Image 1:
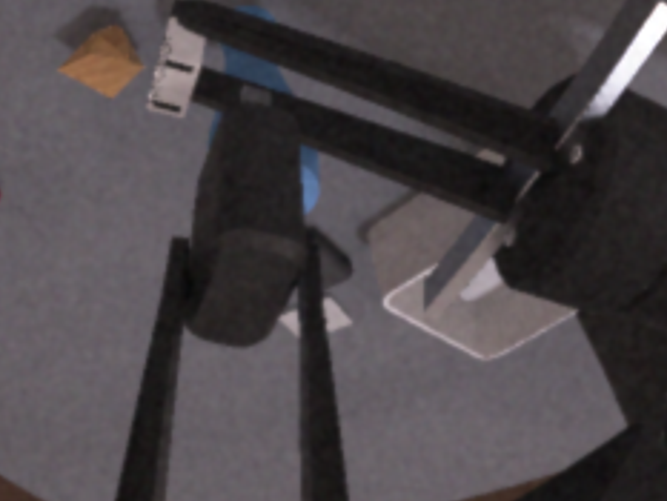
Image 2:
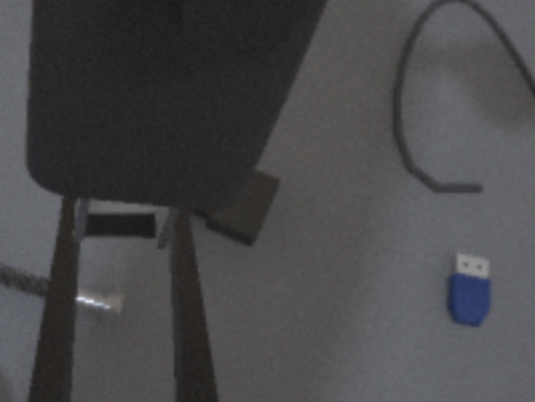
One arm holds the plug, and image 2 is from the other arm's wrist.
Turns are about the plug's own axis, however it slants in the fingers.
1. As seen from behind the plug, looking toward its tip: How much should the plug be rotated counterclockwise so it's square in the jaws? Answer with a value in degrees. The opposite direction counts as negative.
16
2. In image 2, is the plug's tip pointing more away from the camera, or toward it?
Away
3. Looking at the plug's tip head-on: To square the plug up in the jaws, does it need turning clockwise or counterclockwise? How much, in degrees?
16° clockwise
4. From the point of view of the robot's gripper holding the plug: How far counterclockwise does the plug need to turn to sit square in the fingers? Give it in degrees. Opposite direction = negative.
16
